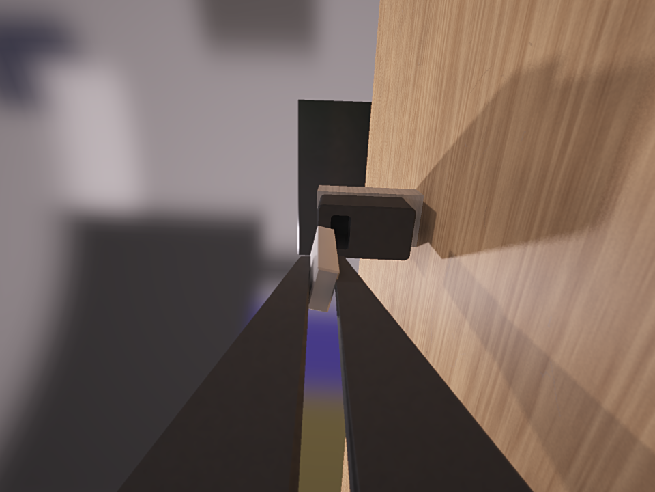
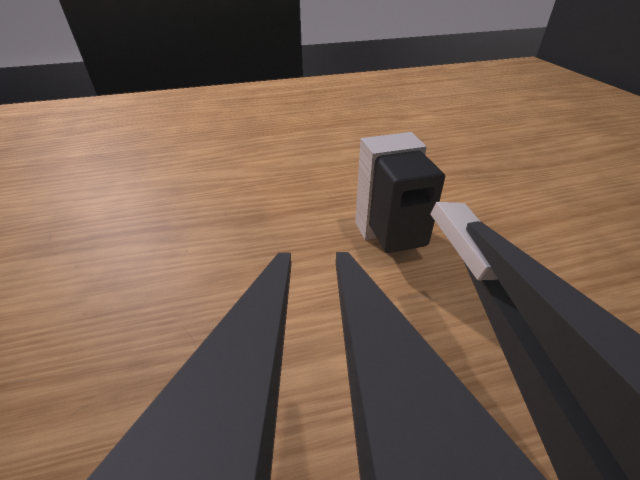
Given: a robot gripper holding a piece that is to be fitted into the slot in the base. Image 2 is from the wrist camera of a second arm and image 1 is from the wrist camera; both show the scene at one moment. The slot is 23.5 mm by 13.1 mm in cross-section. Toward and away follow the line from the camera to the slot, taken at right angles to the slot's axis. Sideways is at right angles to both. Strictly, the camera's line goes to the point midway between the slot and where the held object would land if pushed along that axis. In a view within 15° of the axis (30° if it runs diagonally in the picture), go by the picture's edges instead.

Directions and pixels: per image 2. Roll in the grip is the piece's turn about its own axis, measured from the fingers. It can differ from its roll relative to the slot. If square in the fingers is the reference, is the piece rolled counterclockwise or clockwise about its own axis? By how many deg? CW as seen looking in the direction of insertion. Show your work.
Across its tip, its midline runs from x=444, y=213 to x=450, y=202
Square in the fingers, that would run from x=445, y=213 to x=448, y=202
So it's rolled about 14° clockwise
Answer: clockwise, 14°

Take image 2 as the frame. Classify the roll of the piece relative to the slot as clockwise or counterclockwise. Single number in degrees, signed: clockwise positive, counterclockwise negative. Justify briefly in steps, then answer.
Across its tip, its midline runs from x=444, y=213 to x=450, y=202
Matched to the slot, that would run from x=445, y=213 to x=448, y=202
So it's rolled about 12° clockwise
Answer: 12

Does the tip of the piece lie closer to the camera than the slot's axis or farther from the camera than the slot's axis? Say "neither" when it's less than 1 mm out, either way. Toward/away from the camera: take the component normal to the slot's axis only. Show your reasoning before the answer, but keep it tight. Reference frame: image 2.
Image 2: tip at x=447, y=208, slot at x=417, y=197
Image 1: tip at x=321, y=243, slot at x=340, y=232
Let g be the gap along the axis, d the offset away from image 2's camera, and s the offset to the right in image 2
s ≈ 9.2 mm
In image 2 it looks 15.7 mm out along the axis: 0.7 g + 0.72 d - 0.02 s = 15.7
In image 1 it looks 5.7 mm out along the axis: 0.31 g - 0.57 d - 0.76 s = 5.7
Solving: g = 29.2 mm, d = -6.4 mm
Answer: closer

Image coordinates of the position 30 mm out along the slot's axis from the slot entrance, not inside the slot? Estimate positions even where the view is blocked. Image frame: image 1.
x=340, y=249

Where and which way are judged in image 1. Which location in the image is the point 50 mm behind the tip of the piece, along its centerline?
x=322, y=287

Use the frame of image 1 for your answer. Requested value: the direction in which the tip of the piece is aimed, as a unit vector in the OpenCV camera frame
[-0.02, -0.37, 0.93]

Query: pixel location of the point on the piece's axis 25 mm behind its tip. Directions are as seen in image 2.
x=469, y=236

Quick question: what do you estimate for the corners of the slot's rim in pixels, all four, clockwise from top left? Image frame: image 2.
x=402, y=191, x=435, y=186, x=431, y=202, x=399, y=208

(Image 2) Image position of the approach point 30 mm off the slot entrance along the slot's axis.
x=439, y=223

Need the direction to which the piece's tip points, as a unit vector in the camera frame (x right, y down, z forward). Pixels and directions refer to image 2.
[-0.23, -0.67, 0.71]

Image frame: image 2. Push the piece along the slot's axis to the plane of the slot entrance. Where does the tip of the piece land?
x=424, y=182

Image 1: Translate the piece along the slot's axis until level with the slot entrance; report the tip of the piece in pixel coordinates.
x=324, y=227
